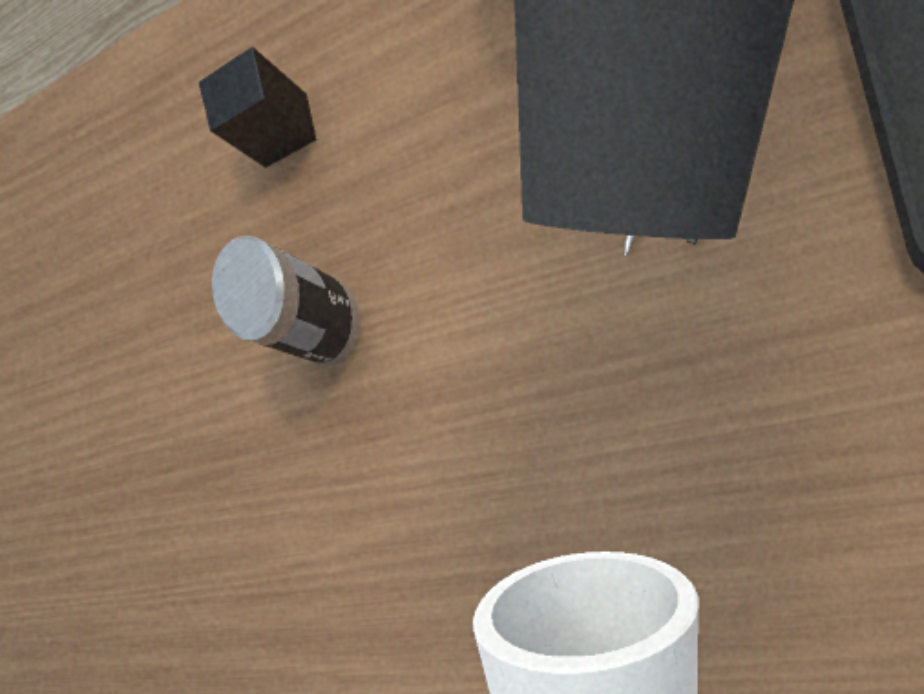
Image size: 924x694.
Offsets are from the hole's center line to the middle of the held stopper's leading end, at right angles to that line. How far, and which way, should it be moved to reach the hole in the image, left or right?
8.8 mm left
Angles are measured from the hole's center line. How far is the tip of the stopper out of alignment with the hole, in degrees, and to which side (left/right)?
10 degrees, left
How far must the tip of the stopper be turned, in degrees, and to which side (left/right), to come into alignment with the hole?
10 degrees, right
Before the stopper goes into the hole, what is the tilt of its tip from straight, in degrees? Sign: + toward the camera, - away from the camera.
-3°
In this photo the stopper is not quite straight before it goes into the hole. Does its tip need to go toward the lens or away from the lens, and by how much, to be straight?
Toward the lens, 3°
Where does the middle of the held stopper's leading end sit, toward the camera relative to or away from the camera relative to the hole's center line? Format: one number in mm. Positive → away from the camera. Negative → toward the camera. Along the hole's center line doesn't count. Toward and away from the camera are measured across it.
7.7
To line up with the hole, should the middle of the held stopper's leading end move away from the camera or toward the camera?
Toward
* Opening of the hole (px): [583, 601]
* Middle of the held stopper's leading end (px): [628, 227]
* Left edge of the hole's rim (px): [492, 610]
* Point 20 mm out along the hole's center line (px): [565, 449]
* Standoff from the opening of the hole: 39.3 mm
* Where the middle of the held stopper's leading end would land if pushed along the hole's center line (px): [645, 568]
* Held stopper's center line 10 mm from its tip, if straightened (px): [622, 95]
